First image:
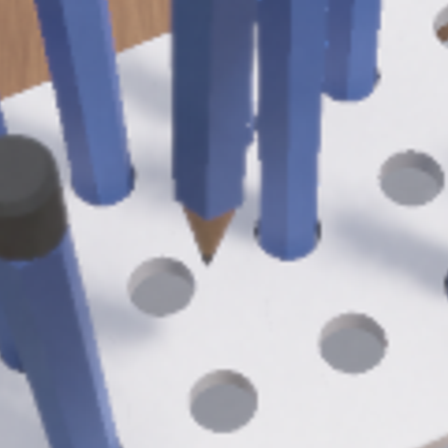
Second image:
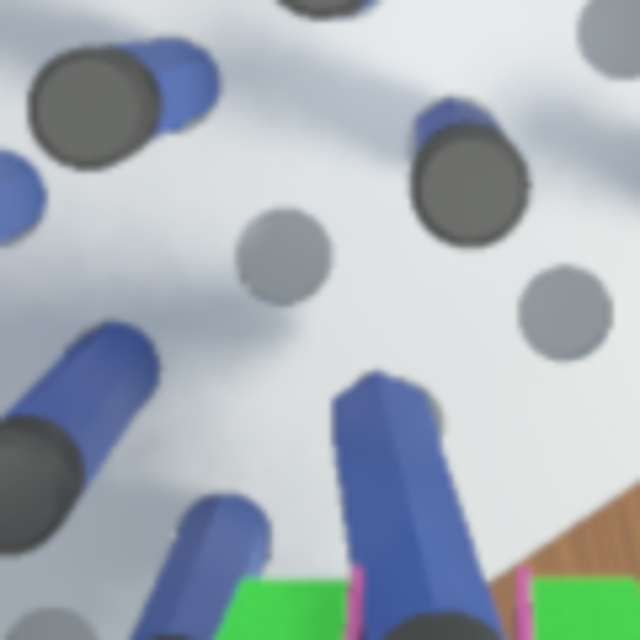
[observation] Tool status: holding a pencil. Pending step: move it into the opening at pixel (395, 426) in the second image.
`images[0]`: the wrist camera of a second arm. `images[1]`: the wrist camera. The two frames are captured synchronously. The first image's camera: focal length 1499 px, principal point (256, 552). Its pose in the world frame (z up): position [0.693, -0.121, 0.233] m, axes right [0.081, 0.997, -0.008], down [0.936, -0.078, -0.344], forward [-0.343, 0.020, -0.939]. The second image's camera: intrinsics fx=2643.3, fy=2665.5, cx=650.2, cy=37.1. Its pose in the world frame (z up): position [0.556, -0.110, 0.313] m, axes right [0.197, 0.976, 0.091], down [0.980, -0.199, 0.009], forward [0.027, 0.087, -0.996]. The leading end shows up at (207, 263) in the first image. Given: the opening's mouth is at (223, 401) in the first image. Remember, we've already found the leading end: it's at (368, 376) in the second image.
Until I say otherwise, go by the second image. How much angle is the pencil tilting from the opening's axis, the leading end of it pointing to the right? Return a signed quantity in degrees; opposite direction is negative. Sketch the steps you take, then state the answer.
Leading end at (368, 376)
50 mm back along its center line: (398, 506)
If it were straight, that would be at (357, 466)
The difference has a component of 40.3 px to the right
At about 13.18 px/mm, that's 40.3 / 13.18 = 3.1 mm
Its back end leans asin(3.1 / 50) = 4° that way, so its leading end points to the left
Answer: -4
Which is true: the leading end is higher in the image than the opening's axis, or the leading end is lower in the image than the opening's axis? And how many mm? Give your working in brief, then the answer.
Leading end at (368, 376), opening at (395, 426)
Gap along the axis ≈ 23.6 mm
Pushed straight in, it lands at (371, 345)
Its miss has a component of 81.8 px toward the top of the picture
Scale that way ≈ 9.69 px/mm
Offset = 81.8 / 9.69 = 8.4 mm
Answer: Higher, 8.4 mm
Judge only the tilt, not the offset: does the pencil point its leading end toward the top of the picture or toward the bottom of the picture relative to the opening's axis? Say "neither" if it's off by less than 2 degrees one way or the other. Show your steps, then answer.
Leading end at (368, 376)
50 mm back along its center line: (398, 506)
If it were straight, that would be at (357, 466)
The difference has a component of 41.6 px toward the bottom of the picture
At about 13.2 px/mm, that's 41.6 / 13.2 = 3.2 mm
Its back end leans asin(3.2 / 50) = 4° that way, so its leading end points toward the top of the picture
Answer: Up
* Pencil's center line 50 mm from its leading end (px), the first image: (214, 30)
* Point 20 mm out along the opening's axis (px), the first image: (218, 334)
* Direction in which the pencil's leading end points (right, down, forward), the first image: [-0.05, 0.28, 0.96]
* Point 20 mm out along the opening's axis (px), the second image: (394, 458)
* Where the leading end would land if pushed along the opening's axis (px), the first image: (213, 347)
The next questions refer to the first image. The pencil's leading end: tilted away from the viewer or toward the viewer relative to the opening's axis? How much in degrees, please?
Away, 4 degrees
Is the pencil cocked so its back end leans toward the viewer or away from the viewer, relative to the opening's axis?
Toward
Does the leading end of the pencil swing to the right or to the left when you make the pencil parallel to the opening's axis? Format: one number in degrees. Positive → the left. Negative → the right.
-3
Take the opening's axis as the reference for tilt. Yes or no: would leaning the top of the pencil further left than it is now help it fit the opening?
yes
